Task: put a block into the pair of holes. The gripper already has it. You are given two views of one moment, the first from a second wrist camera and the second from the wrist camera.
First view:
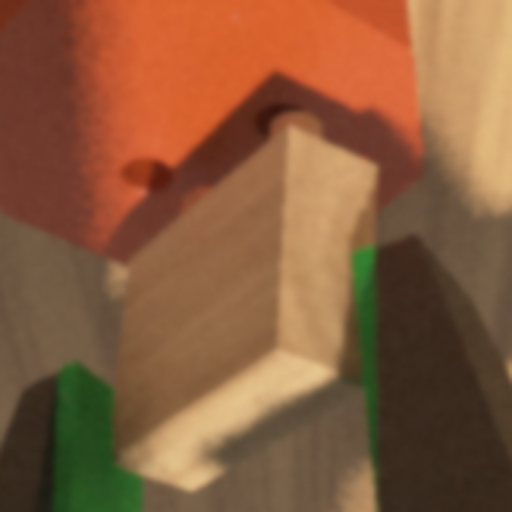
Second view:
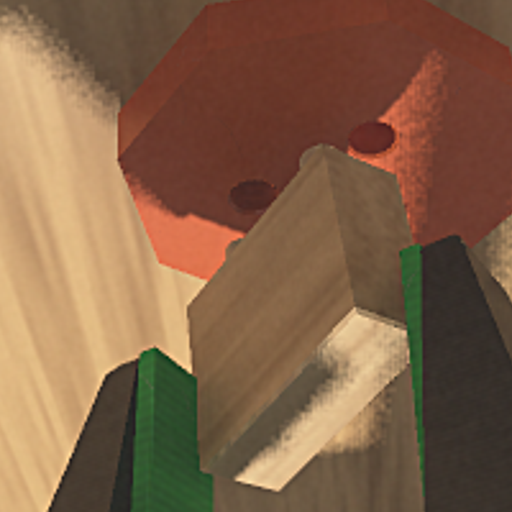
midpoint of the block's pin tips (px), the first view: (249, 162)
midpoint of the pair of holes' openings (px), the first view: (212, 151)
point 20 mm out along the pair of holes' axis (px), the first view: (206, 309)
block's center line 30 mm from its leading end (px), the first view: (231, 428)
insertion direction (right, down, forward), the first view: [-0.02, -0.81, 0.58]
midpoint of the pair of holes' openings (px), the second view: (312, 169)
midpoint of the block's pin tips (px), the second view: (281, 204)
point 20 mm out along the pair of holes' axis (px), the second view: (328, 303)
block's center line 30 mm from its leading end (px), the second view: (314, 407)
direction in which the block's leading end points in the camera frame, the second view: [-0.16, -0.73, 0.66]
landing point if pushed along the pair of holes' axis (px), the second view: (279, 183)
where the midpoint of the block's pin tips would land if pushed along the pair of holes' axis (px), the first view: (250, 138)
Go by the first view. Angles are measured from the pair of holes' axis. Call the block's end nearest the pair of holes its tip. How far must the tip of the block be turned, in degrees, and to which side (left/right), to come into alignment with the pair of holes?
2 degrees, left
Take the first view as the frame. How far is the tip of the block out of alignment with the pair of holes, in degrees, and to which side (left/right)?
2 degrees, right
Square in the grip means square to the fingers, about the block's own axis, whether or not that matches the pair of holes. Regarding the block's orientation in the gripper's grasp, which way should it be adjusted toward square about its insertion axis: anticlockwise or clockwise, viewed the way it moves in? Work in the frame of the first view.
Clockwise
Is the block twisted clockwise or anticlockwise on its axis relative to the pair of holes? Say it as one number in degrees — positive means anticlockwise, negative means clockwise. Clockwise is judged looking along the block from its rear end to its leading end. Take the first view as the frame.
24
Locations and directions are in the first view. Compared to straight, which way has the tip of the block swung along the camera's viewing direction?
Toward the camera
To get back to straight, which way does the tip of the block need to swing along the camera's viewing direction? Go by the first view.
Away from the camera
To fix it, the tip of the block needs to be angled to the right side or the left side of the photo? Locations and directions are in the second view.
It needs to be angled to the right side.
